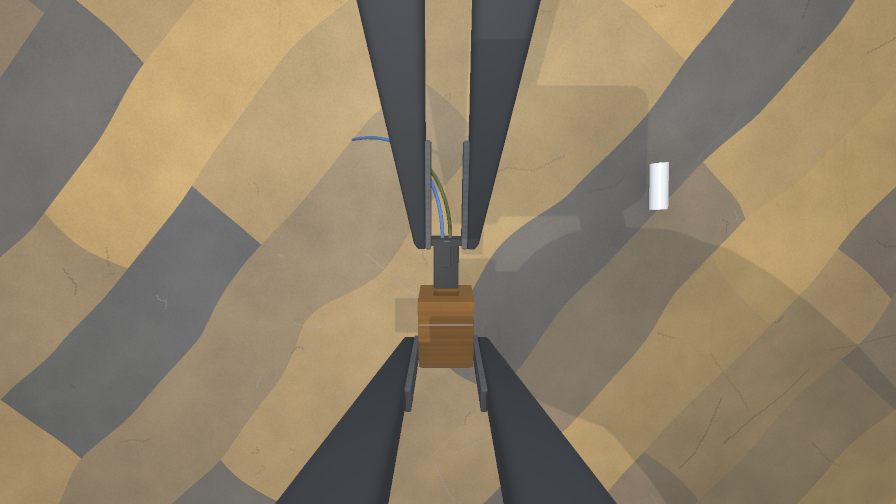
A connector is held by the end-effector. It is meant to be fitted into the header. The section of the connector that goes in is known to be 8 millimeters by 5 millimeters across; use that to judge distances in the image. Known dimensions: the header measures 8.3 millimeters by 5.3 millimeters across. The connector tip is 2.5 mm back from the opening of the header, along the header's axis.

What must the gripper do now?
It's lined up and straight, so guide it straight in.
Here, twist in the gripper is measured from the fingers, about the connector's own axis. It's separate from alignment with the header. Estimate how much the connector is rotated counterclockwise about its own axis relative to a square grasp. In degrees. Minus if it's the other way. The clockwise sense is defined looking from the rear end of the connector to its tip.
0
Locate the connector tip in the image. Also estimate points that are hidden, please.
(445, 286)
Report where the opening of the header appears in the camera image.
(445, 293)
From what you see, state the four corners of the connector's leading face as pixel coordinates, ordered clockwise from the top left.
(434, 283), (457, 283), (458, 288), (433, 288)
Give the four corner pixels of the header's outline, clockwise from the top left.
(433, 290), (458, 290), (458, 296), (433, 296)
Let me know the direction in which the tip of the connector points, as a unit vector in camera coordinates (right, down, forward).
[-0.01, 0.96, 0.27]
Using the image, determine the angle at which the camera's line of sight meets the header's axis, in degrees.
68°
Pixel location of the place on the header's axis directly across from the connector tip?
(445, 285)
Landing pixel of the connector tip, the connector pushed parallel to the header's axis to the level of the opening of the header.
(445, 293)
